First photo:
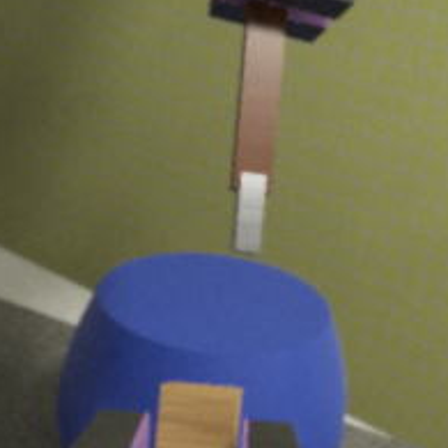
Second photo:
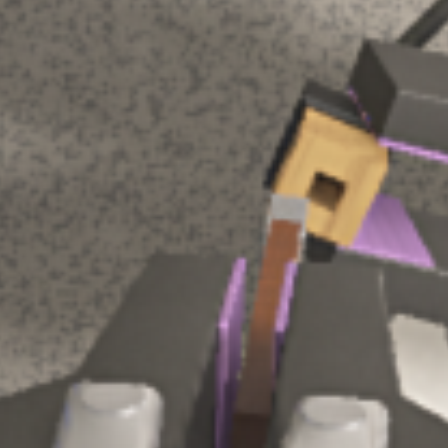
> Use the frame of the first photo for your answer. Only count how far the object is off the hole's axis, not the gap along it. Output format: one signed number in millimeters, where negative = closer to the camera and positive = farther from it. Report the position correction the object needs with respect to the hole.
-5
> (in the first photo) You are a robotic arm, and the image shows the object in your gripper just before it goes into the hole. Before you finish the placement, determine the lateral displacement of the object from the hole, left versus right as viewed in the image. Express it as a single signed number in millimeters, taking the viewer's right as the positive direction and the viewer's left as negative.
+6 mm
